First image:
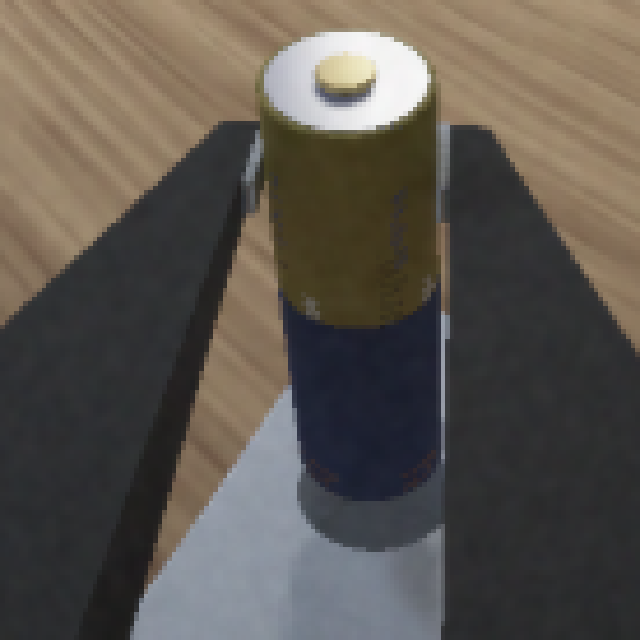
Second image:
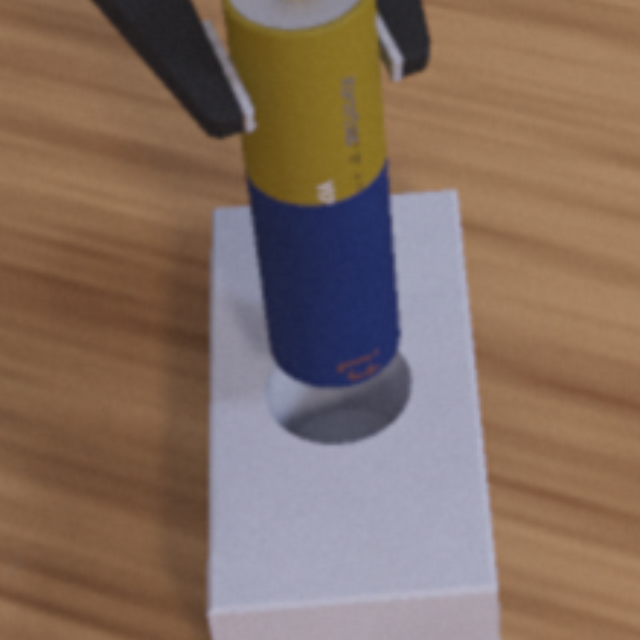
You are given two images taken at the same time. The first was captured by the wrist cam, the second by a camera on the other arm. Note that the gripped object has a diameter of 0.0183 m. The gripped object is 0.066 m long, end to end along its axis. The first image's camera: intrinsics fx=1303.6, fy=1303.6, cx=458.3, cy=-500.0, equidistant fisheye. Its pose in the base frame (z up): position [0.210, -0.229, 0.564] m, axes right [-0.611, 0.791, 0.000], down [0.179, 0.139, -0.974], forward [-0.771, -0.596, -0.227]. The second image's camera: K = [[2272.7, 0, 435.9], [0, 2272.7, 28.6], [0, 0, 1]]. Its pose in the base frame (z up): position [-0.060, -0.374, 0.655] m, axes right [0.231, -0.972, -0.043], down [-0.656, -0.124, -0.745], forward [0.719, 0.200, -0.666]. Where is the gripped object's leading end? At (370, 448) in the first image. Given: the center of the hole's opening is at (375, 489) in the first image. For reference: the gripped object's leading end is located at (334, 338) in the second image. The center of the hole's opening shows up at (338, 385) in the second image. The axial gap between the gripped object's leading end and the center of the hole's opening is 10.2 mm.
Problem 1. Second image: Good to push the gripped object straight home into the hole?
Yes. It's lined up and straight, so push it straight in.
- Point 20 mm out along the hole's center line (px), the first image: (369, 407)
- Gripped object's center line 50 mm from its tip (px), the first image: (352, 184)
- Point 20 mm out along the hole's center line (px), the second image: (327, 290)
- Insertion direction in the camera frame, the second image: [0.04, 0.74, 0.67]
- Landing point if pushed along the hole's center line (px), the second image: (340, 385)
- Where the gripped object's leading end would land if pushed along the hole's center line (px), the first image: (374, 488)
